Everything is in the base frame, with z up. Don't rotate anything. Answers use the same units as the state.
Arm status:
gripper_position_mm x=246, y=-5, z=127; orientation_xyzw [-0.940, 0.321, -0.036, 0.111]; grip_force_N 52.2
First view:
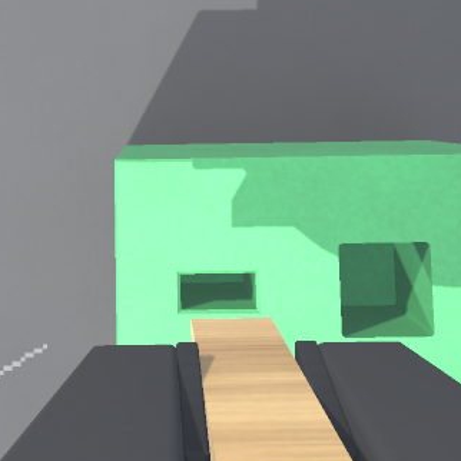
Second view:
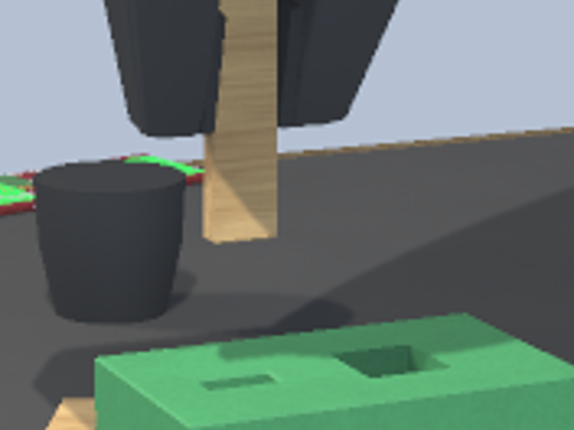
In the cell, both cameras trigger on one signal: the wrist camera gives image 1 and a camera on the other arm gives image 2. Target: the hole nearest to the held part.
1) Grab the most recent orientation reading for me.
[-0.940, 0.321, -0.036, 0.111]
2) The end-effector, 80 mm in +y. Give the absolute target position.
x=246, y=75, z=127
